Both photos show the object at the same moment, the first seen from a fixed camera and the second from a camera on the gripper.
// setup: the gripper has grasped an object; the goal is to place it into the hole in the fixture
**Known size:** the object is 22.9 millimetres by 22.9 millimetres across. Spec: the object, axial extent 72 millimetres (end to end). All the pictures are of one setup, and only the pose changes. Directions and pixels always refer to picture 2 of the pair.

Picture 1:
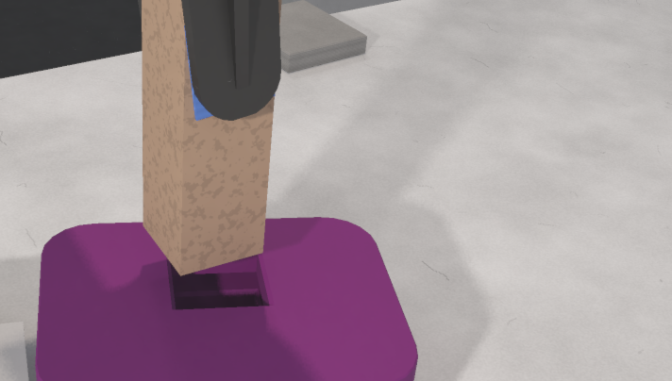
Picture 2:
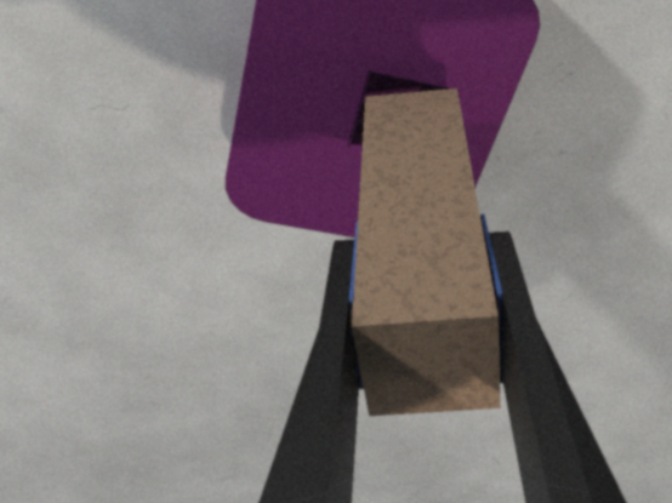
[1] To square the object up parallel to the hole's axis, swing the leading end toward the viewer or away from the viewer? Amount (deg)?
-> 1° toward
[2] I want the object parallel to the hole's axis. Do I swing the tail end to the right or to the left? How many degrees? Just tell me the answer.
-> 2° right
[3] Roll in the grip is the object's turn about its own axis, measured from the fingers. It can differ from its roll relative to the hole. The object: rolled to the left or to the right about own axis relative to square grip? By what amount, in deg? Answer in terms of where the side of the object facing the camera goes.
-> 2° left
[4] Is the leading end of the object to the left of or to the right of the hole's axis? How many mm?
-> 3 mm right
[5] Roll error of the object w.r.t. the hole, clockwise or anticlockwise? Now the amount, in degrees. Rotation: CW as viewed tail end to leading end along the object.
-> 21° anticlockwise
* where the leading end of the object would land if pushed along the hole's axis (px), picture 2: [412, 108]

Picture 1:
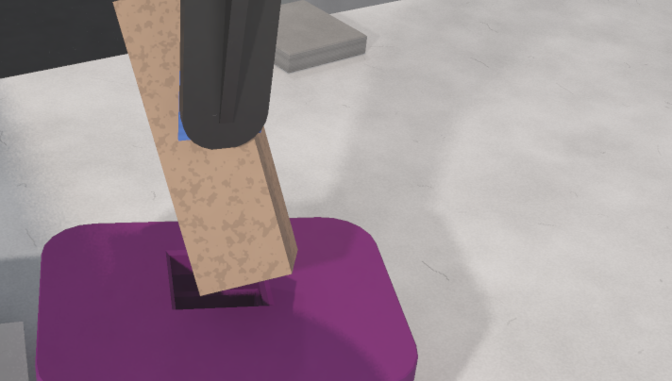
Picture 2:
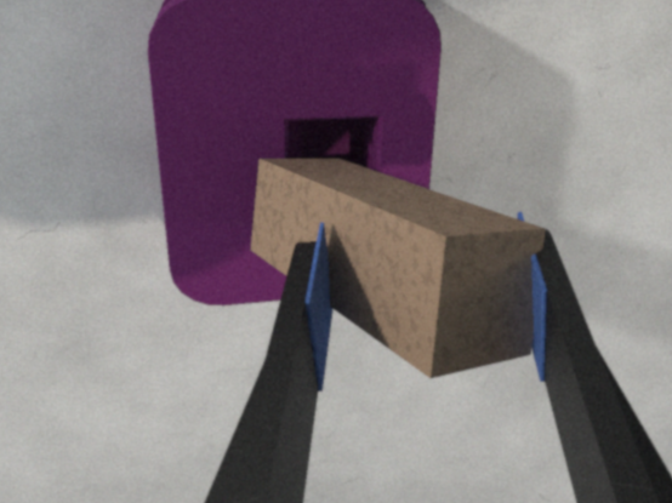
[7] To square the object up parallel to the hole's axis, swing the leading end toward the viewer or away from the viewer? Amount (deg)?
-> 13° toward
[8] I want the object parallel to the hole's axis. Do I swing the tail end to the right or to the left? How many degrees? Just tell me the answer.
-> 26° left
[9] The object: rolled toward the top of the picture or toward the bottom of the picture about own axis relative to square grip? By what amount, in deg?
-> 12° up
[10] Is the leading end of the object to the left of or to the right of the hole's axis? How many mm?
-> 11 mm left
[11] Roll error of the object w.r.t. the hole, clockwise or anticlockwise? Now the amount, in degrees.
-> 11° clockwise
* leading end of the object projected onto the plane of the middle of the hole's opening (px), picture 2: [294, 184]

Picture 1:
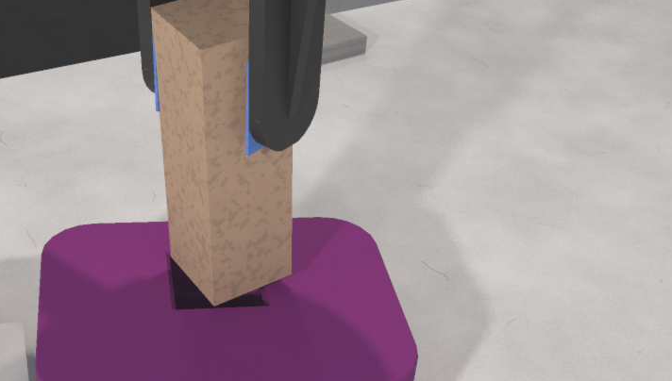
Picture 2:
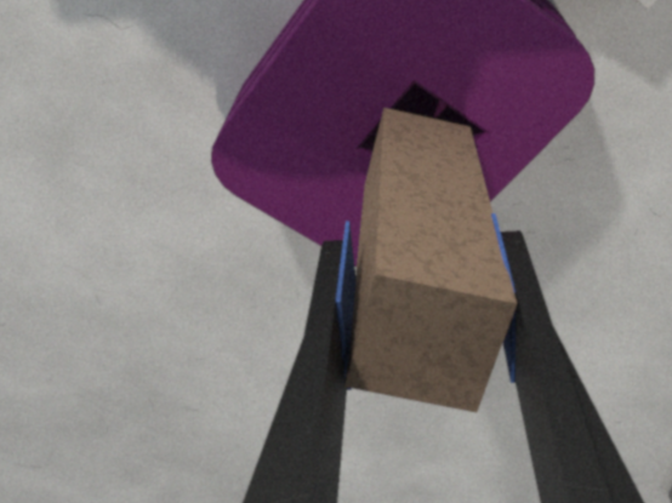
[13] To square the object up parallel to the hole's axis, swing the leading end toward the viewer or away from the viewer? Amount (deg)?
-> 6° toward
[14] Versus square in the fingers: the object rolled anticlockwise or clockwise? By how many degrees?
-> 17° clockwise
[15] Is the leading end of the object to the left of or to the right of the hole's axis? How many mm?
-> 2 mm left
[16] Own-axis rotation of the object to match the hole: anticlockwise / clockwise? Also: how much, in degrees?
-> 24° clockwise
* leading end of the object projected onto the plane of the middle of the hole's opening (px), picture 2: [416, 149]

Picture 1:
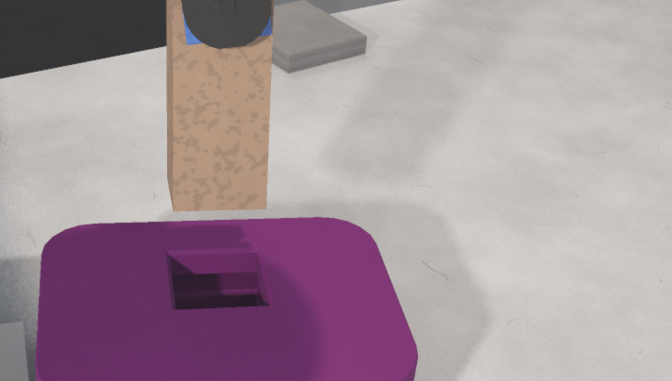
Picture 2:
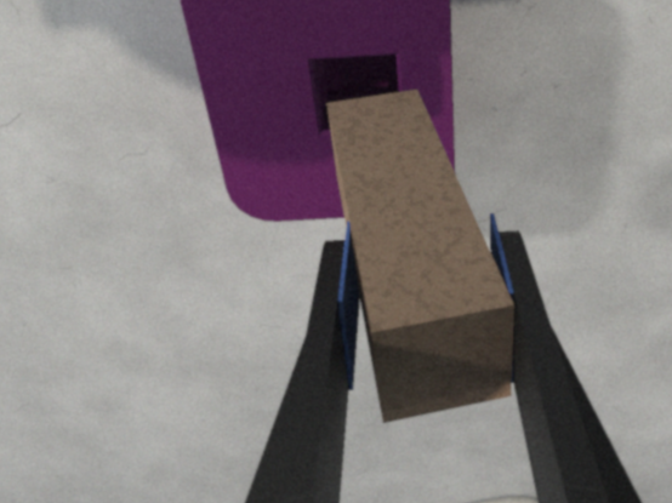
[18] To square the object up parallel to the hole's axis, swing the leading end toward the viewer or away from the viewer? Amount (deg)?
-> 1° toward
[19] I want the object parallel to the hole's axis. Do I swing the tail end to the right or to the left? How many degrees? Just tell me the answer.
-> 10° left
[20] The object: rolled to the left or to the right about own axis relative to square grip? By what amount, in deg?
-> 0°
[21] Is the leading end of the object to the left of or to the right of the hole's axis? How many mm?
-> 6 mm right
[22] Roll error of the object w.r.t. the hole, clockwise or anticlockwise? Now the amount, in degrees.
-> 0°
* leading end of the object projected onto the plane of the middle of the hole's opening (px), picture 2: [377, 91]

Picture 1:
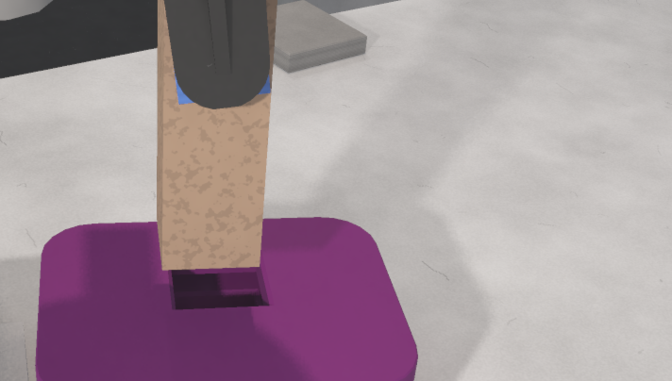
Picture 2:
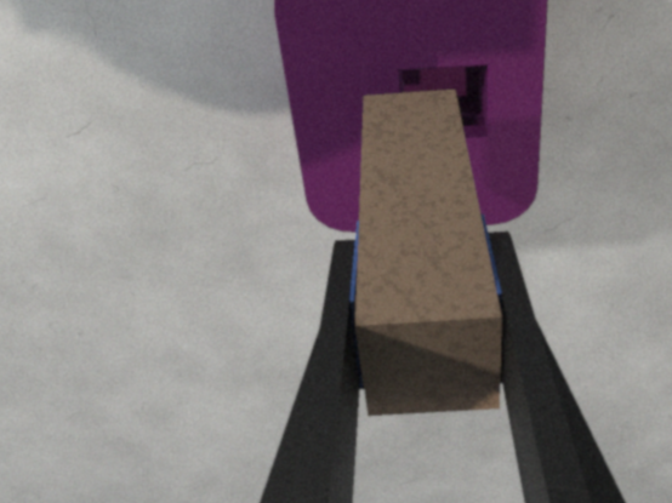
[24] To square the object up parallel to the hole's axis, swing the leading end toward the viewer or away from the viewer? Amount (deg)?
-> 0°
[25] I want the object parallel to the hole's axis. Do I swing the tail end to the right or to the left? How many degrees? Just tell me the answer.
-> 1° left
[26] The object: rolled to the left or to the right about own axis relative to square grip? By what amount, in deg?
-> 0°
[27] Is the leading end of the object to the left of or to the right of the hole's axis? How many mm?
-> 10 mm left
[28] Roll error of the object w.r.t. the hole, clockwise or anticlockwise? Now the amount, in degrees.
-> 0°
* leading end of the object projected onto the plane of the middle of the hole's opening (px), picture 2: [409, 94]
